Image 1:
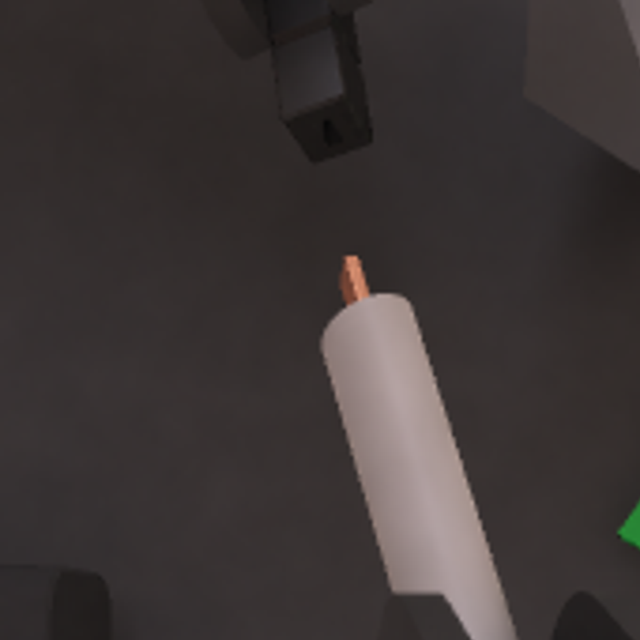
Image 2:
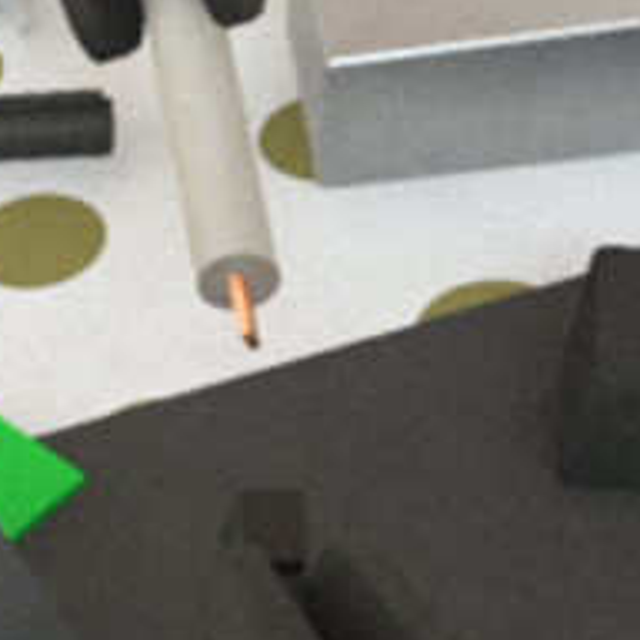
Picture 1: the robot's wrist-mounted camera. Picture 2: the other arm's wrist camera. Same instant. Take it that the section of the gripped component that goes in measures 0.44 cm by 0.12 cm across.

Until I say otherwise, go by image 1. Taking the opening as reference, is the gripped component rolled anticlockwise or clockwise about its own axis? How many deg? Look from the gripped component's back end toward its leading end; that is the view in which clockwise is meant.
Hard to tell from this view: somewhere between 51° clockwise and 13° clockwise. A closer look or another angle would help.
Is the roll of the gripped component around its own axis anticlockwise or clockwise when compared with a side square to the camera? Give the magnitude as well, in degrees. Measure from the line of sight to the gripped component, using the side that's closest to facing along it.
Unclear from this view: somewhere between 25° clockwise and 13° anticlockwise. I'd look again from closer, or from another side.
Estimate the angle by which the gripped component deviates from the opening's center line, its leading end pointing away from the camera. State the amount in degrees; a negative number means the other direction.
4
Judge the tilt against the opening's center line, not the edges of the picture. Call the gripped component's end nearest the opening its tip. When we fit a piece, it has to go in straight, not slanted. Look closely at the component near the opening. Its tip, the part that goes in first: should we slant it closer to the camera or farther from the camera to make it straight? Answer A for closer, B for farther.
A
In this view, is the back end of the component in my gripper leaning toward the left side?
No
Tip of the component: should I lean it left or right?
Right.
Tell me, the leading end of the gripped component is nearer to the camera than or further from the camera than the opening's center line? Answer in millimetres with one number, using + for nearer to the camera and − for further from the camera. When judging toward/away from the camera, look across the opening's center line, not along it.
4.0
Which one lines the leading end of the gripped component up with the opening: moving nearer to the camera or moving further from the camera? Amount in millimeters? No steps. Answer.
further, 4.0 mm
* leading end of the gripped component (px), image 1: (348, 268)
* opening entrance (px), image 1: (328, 132)
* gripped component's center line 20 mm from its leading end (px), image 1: (401, 443)
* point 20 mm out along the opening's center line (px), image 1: (354, 304)
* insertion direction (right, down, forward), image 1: [-0.09, -0.96, 0.26]
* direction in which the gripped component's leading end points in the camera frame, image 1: [-0.20, -0.91, 0.36]
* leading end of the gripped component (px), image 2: (250, 341)
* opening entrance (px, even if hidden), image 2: (260, 507)
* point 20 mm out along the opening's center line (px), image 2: (251, 345)
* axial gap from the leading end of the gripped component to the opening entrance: 18.0 mm
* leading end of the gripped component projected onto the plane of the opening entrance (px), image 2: (258, 491)
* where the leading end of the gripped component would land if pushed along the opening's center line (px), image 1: (324, 111)
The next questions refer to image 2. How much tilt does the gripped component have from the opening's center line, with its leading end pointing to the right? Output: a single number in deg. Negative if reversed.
7
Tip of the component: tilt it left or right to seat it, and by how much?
Left by 7°
